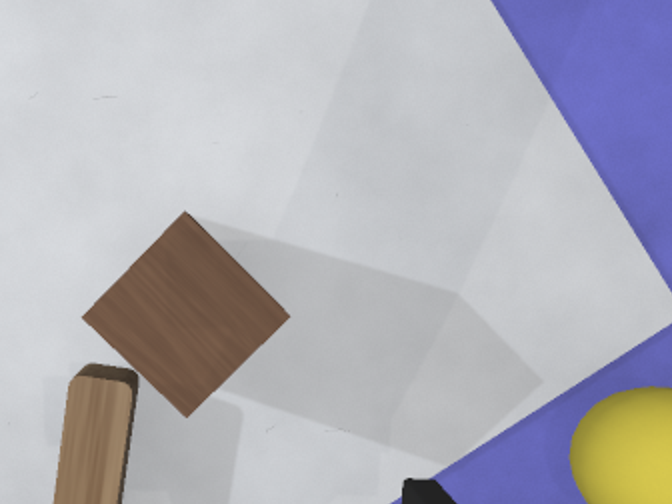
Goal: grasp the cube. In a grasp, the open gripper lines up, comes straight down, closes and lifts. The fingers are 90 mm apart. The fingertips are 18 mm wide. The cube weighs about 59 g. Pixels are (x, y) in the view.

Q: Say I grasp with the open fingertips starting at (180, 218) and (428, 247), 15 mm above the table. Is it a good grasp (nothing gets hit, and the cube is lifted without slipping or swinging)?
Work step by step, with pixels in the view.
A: Way in: a finger hits the cube at (168, 241).
Answer: No
